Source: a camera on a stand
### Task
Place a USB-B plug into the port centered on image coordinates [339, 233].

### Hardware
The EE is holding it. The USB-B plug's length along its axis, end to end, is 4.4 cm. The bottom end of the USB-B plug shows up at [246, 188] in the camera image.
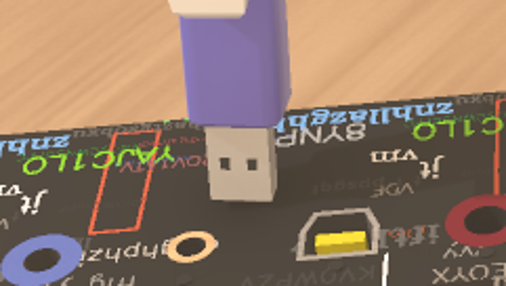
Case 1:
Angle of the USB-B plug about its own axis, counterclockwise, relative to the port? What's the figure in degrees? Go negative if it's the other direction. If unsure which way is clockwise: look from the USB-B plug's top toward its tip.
-4
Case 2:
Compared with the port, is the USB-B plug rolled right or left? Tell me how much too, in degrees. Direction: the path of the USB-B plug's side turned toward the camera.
Left, 4°
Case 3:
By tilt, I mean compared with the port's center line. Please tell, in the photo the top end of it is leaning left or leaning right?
right
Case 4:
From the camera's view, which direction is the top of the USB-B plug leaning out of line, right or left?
Right
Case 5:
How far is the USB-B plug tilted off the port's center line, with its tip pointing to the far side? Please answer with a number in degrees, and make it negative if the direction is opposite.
-7
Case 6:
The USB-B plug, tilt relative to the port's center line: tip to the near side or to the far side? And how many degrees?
Near side, 7°
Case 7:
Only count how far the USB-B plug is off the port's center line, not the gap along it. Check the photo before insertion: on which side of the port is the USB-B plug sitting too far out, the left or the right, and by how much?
The left, 10 mm
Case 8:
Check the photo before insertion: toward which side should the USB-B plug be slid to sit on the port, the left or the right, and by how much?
The right, 10 mm
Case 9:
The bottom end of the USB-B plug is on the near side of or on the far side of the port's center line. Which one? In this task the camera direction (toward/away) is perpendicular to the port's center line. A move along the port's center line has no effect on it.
Far side
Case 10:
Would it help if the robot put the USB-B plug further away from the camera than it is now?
No
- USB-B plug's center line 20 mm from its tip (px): [236, 53]
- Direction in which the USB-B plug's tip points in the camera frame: [-0.05, 0.87, 0.49]
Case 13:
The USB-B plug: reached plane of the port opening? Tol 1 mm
Yes
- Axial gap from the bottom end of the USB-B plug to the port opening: 0.1 cm
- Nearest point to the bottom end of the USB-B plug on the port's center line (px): [338, 228]
